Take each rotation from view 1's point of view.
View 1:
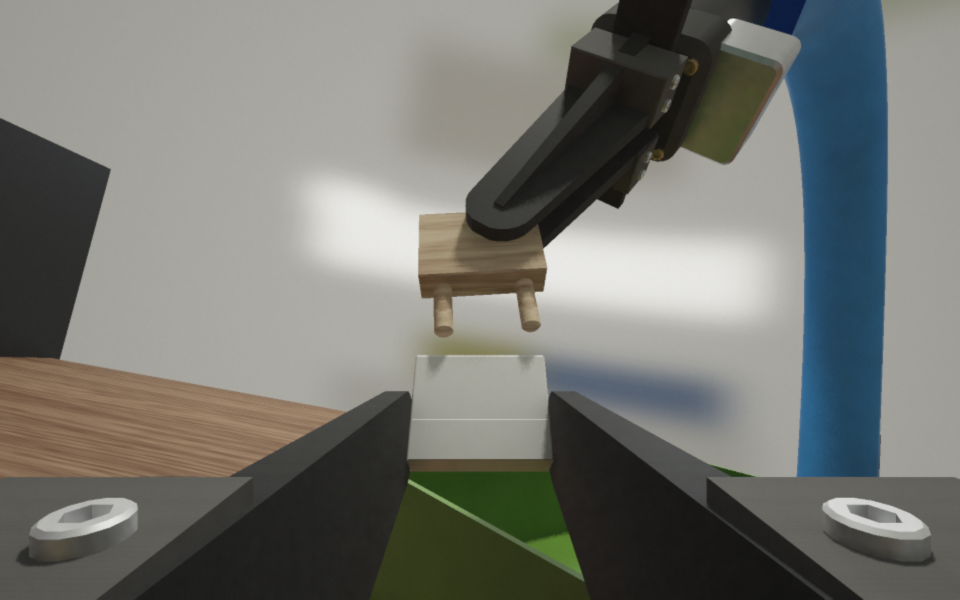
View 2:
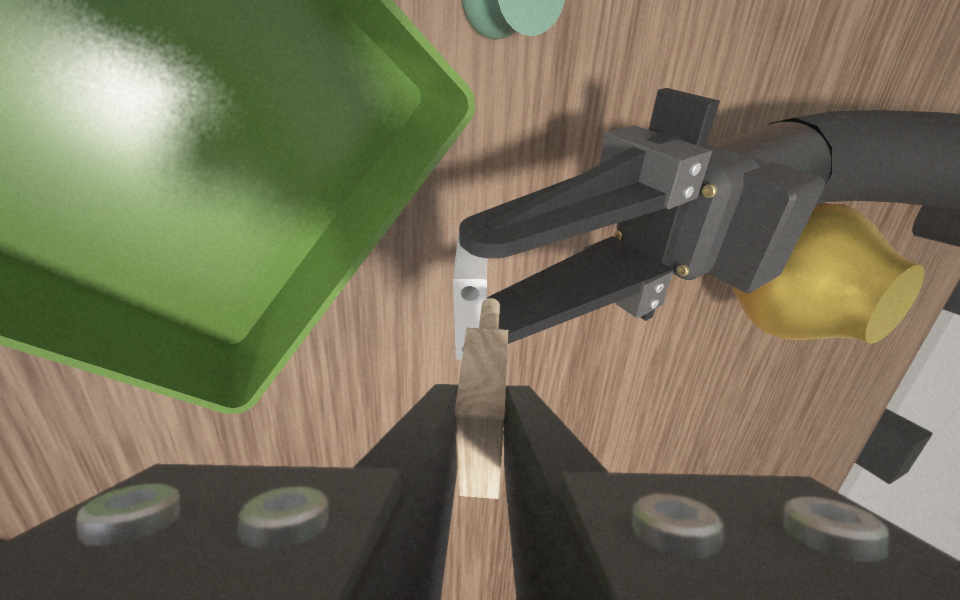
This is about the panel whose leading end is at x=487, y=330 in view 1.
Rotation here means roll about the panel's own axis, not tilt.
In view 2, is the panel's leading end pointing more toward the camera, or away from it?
Away
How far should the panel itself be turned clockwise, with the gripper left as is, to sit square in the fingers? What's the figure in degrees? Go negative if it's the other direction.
-0.1
